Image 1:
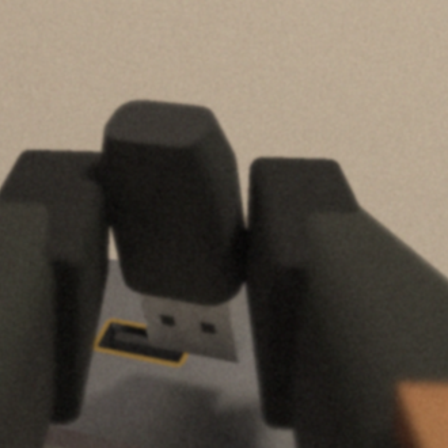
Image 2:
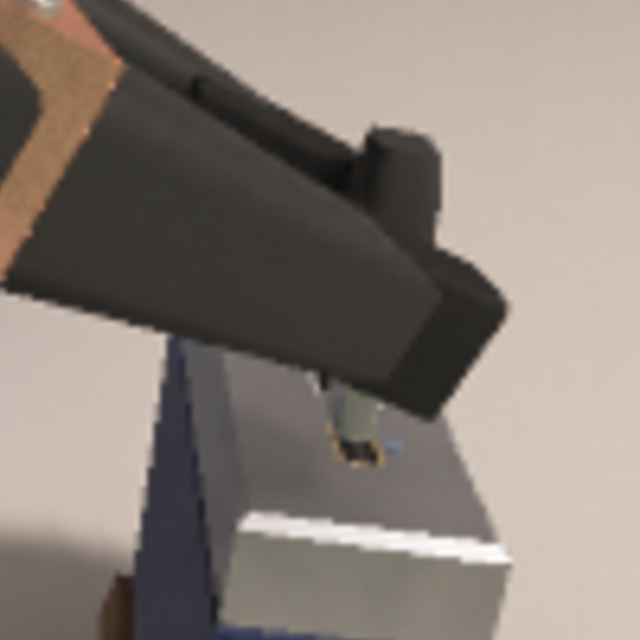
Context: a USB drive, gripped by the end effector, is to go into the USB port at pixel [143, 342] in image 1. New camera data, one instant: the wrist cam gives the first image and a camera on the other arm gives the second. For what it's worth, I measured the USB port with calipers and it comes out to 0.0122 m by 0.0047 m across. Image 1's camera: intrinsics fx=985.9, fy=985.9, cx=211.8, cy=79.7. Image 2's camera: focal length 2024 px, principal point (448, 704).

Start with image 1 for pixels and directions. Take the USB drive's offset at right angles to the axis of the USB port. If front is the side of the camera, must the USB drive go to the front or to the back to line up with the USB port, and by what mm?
To the back, 7.9 mm.
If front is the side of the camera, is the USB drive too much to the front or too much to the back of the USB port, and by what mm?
Too much to the front, 7.9 mm.
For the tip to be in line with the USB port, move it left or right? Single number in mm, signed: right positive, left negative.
-7.1
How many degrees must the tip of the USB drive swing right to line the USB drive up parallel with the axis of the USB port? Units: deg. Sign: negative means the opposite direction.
0
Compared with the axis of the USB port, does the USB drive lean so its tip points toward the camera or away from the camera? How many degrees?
0°
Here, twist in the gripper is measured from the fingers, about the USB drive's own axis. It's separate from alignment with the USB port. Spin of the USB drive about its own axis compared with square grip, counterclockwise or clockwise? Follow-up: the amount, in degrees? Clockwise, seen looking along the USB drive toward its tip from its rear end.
Clockwise, 20°
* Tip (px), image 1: (200, 342)
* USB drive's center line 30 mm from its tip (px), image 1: (165, 154)
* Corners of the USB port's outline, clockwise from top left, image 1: (110, 321), (191, 337), (179, 363), (96, 347)
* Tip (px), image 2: (349, 423)
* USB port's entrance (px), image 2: (355, 444)
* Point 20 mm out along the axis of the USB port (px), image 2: (385, 292)
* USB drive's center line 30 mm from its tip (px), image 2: (396, 178)
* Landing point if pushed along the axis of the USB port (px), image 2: (340, 470)
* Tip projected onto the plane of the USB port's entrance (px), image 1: (206, 374)
